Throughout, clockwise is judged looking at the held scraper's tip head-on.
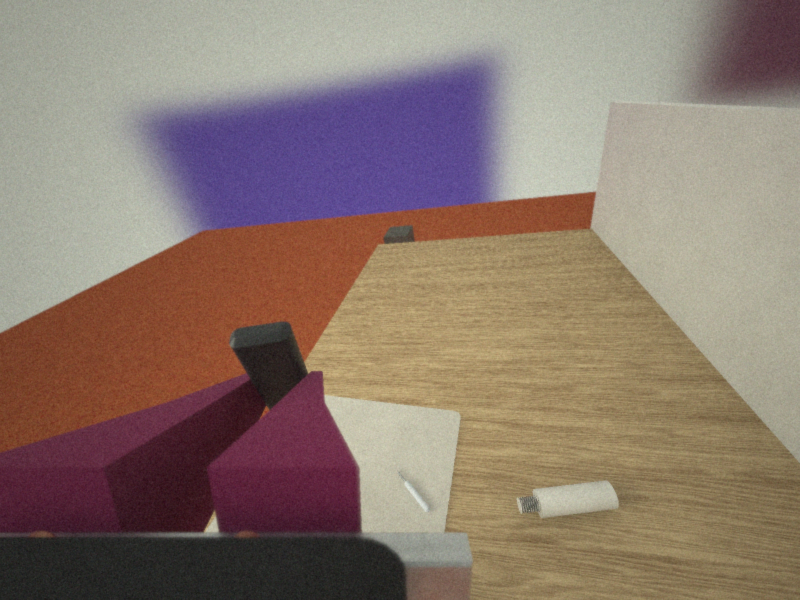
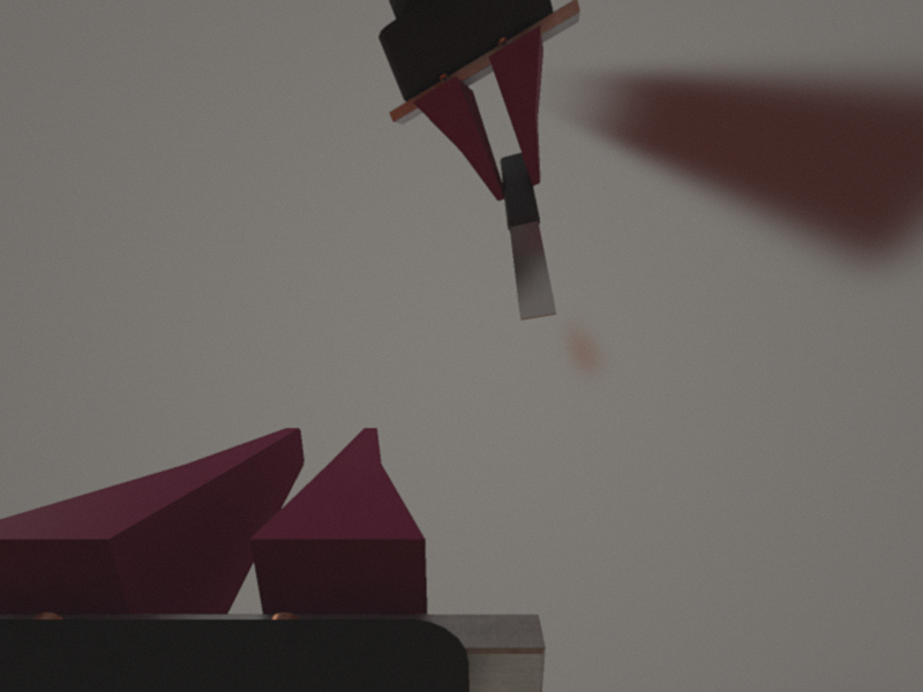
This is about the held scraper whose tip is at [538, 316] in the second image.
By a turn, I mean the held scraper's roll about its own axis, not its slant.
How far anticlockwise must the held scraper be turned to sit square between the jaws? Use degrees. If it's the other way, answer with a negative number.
+12
